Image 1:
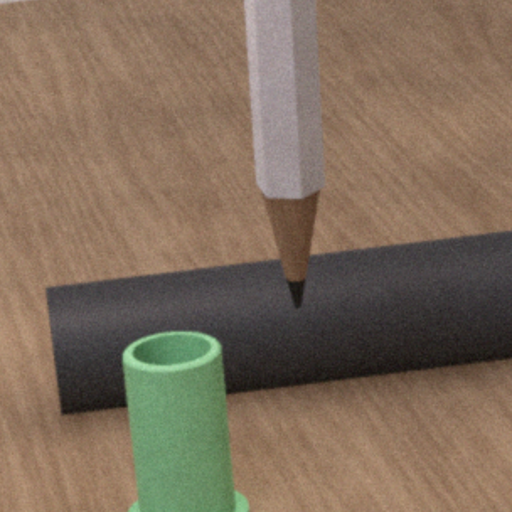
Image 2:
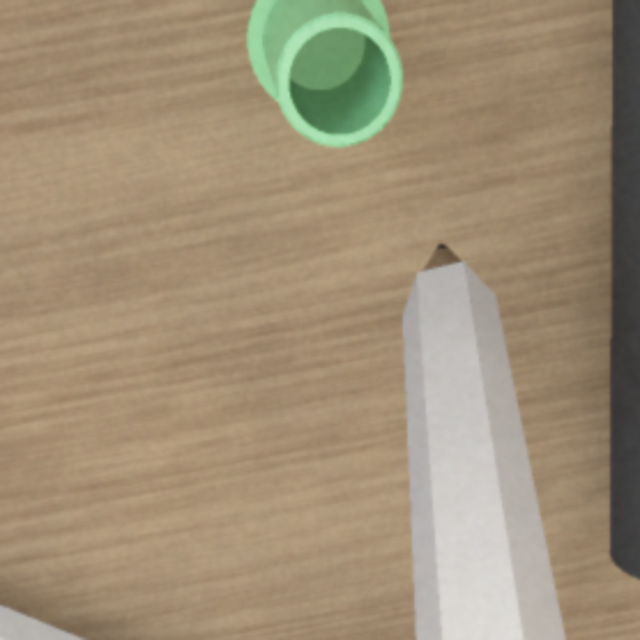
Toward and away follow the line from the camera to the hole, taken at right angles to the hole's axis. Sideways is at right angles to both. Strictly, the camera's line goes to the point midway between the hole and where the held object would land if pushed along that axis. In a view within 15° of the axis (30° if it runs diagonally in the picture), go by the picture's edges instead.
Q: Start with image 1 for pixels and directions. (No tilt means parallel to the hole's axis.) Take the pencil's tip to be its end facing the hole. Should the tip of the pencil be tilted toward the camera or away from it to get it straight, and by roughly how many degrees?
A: Toward the camera, 7°
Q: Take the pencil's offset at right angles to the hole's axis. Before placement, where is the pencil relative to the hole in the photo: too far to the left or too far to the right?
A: It's too far to the right.
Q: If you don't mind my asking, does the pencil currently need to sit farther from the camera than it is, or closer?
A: closer
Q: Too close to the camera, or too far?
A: Too far.
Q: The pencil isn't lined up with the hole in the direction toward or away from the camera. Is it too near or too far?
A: Too far
